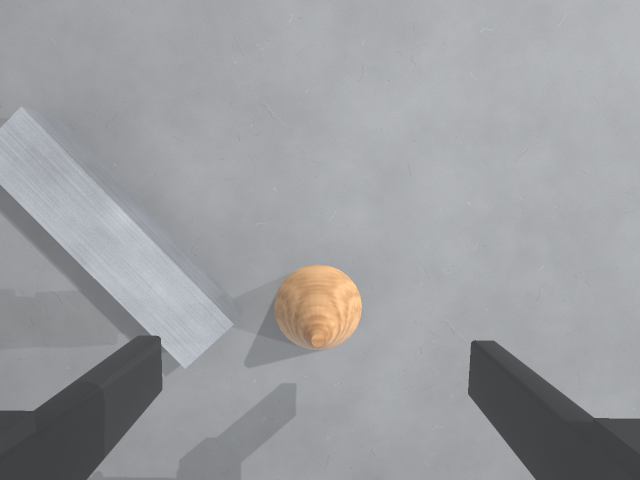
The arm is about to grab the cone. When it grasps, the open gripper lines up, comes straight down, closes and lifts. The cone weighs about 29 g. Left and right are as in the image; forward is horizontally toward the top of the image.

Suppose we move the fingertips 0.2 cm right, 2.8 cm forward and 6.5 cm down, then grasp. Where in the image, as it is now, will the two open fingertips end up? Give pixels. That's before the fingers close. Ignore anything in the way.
[218, 257] and [422, 260]

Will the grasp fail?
Yes
